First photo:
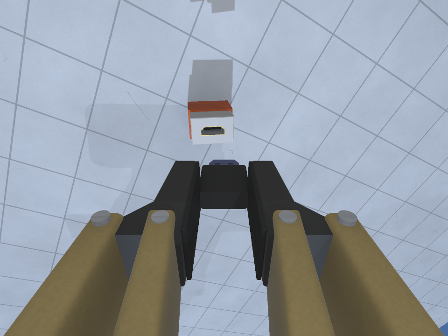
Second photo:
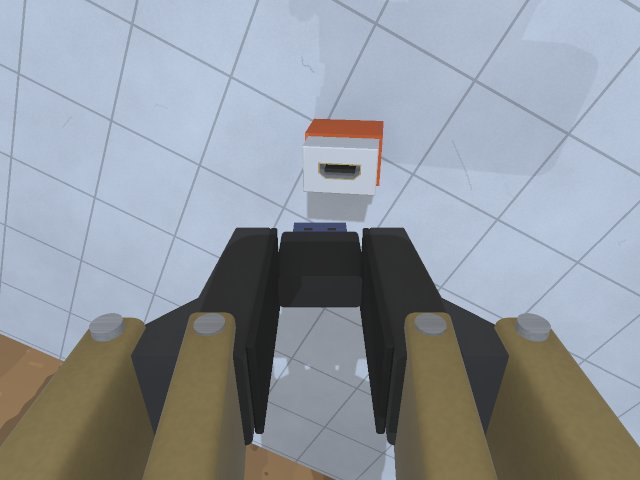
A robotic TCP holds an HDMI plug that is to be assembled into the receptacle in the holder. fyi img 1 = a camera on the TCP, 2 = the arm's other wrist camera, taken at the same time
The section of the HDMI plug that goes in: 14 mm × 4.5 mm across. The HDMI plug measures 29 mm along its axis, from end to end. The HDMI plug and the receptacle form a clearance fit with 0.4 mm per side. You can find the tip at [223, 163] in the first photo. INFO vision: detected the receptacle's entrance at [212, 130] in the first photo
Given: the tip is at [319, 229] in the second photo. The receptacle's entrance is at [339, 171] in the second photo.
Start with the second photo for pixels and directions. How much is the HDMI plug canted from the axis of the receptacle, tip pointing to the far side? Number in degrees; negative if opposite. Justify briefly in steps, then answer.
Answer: If it were straight, the HDMI plug would be seen about 29° from end-on
It's seen about 28° from end-on
Its tail end leans 29 - 28 = 1° to the near side, so its tip points to the far side
Answer: 1

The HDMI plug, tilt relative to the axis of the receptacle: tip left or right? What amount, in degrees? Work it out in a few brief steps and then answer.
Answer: Tip at [319, 229]
20 mm back along its center line: [319, 269]
If it were straight, that would be at [307, 269]
The difference has a component of 11.6 px right
At about 4.32 px/mm, that's 11.6 / 4.32 = 2.7 mm
Its tail end leans asin(2.7 / 20) = 8° that way, so its tip points left
Answer: Left, 8°

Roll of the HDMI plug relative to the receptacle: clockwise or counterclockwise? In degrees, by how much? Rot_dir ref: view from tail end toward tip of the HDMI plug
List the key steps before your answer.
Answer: Across its tip, its midline runs from [294, 229] to [345, 229]
Matched to the receptacle, that would run from [294, 229] to [345, 229]
So it's rolled about 0°
Answer: 0°
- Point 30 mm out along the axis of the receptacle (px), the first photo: [218, 150]
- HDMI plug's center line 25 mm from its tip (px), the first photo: [223, 194]
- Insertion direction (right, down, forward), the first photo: [-0.14, -0.48, 0.87]
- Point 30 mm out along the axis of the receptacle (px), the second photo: [329, 205]
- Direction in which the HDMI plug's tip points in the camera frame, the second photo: [0.00, -0.49, 0.87]
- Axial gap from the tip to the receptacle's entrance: 45.0 mm
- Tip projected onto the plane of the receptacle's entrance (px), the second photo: [337, 172]
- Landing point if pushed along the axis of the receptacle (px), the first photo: [214, 130]
